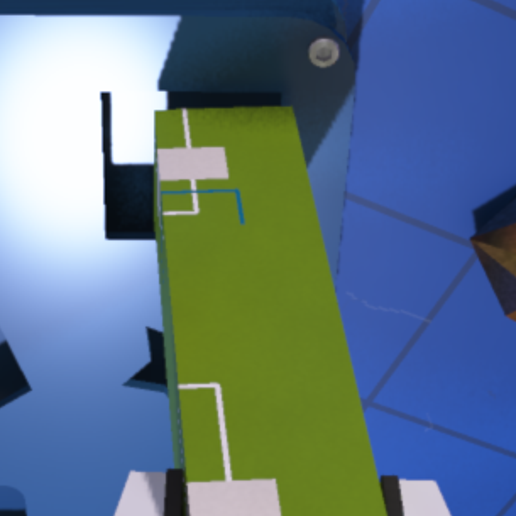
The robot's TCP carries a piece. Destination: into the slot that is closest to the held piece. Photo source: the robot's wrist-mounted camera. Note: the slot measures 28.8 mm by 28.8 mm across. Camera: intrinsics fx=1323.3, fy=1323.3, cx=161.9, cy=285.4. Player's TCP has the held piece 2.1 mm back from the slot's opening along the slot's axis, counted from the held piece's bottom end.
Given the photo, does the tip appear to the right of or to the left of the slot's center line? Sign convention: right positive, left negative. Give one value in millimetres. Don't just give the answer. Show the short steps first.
Tip at x=220, y=161, slot at x=189, y=168
Gap along the axis ≈ 2.1 mm
Pushed straight in, it lands at x=220, y=154
Its miss has a component of 31.1 px right
Scale that way ≈ 6.08 px/mm
Offset = 31.1 / 6.08 = 5.1 mm
Final answer: 5.1
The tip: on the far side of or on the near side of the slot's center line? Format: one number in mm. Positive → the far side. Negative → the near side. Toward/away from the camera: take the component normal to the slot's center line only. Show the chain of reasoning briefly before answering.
Tip at x=220, y=161, slot at x=189, y=168
Gap along the axis ≈ 2.1 mm
Pushed straight in, it lands at x=220, y=154
Its miss has a component of 13.2 px to the near side
Scale that way ≈ 5.19 px/mm
Offset = 13.2 / 5.19 = 2.5 mm
Final answer: -2.5
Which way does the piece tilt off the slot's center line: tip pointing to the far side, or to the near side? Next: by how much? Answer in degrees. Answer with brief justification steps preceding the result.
If it were straight, the piece would be seen about 32° from end-on
It's seen about 36° from end-on
Its rear end leans 36 - 32 = 4° to the far side, so its tip points to the near side
Final answer: near side, 4°
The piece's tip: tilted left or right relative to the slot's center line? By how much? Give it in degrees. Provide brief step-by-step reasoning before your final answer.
Tip at x=220, y=161
50 mm back along its center line: x=253, y=380
If it were straight, that would be at x=229, y=361
The difference has a component of 23.8 px right
At about 7.51 px/mm, that's 23.8 / 7.51 = 3.2 mm
Its rear end leans asin(3.2 / 50) = 4° that way, so its tip points left
Final answer: left, 4°
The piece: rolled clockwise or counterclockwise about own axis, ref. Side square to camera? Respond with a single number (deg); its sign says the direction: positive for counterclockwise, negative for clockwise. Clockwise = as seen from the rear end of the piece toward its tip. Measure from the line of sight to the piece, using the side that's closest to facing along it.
-9
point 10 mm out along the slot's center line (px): x=189, y=202
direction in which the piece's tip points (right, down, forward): [-0.05, -0.66, 0.75]
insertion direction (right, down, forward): [0.01, -0.60, 0.80]
